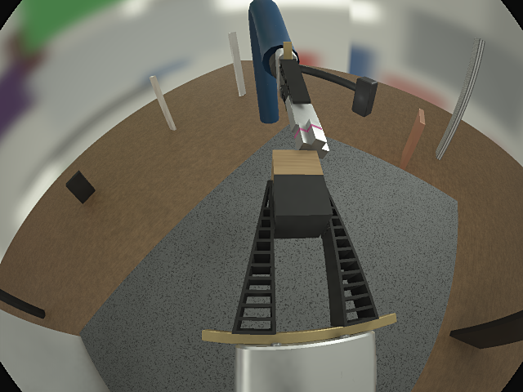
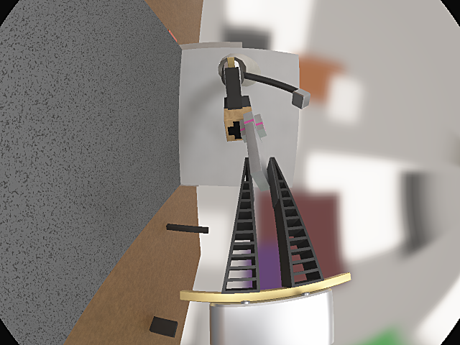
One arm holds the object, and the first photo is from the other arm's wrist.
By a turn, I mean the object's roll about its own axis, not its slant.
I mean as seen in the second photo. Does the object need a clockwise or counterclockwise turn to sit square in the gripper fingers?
Clockwise

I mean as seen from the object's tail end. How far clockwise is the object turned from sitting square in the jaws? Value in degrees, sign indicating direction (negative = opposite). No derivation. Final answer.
-24

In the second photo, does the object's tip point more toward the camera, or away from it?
Away
